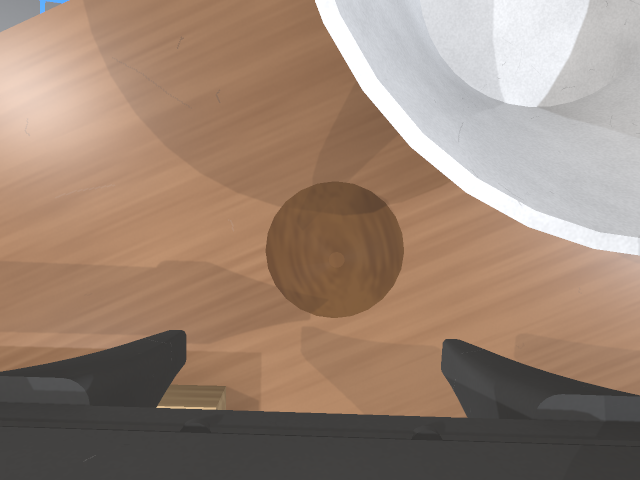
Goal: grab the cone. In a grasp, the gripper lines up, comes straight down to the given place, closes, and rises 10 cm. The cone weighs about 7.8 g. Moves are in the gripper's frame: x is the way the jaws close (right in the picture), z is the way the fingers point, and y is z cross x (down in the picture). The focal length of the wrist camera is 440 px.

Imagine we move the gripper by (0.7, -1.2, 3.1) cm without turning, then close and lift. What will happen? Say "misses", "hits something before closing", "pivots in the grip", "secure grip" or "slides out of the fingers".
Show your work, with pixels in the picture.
Open fingertips: (233, 280) and (439, 287)
Their height above the table: 1.1 cm
Way in: clear.
The fingers overlap it by 0.5 cm from their tips.
They meet a corner or a slope.
That's too steep for friction to hold.
Answer: slides out of the fingers
